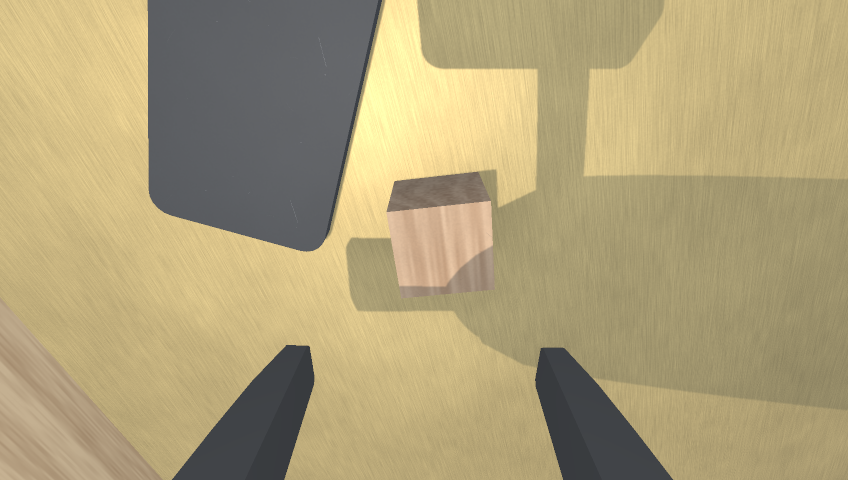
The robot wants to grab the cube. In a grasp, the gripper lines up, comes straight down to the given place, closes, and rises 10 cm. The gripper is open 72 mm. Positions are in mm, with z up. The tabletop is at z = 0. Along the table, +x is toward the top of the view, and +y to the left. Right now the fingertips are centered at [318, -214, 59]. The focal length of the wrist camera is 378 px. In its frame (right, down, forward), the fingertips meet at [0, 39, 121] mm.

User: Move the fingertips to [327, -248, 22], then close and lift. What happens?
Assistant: A finger hits the cube on the way in.

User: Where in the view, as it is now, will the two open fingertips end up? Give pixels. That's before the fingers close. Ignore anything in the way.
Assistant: [421, 278] and [603, 279]
